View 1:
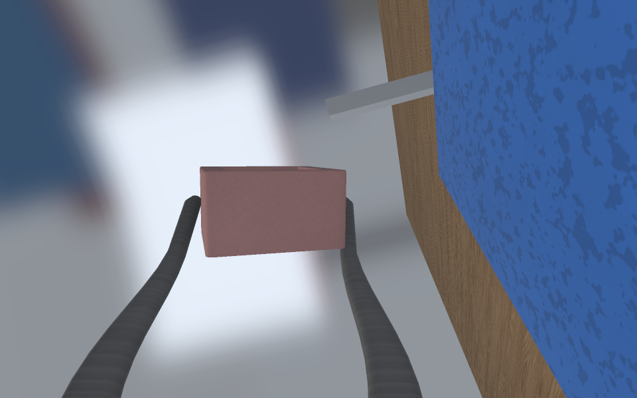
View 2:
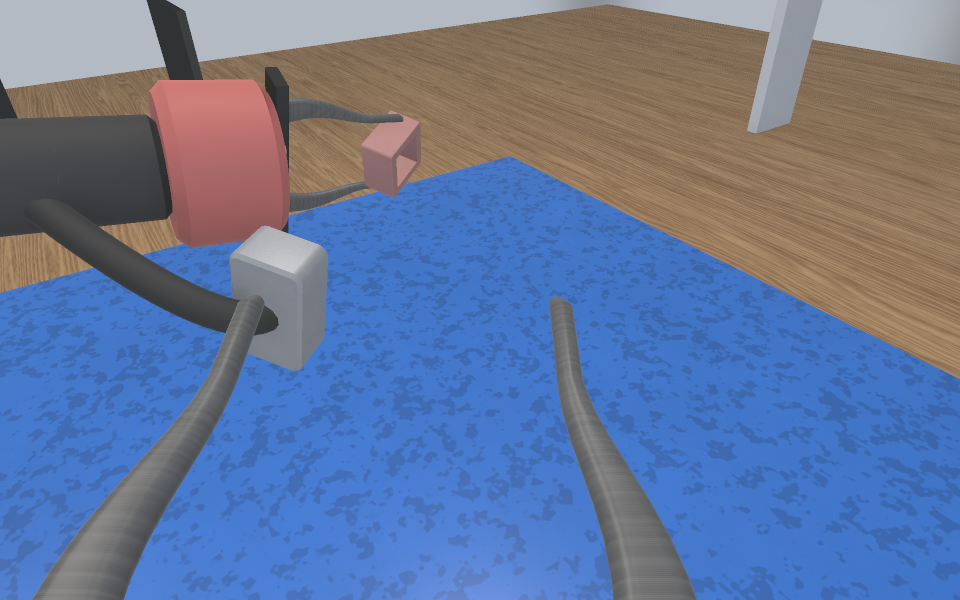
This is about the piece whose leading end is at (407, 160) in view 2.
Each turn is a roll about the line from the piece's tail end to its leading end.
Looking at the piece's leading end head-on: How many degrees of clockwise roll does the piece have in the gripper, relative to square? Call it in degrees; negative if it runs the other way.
-18
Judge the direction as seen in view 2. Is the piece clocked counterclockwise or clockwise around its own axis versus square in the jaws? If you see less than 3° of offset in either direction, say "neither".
Counterclockwise
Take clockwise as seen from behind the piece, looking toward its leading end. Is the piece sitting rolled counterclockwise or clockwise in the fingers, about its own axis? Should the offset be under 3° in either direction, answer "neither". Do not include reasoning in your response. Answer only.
Clockwise
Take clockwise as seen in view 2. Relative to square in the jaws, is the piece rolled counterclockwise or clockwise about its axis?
Counterclockwise
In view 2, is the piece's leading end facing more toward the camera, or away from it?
Toward
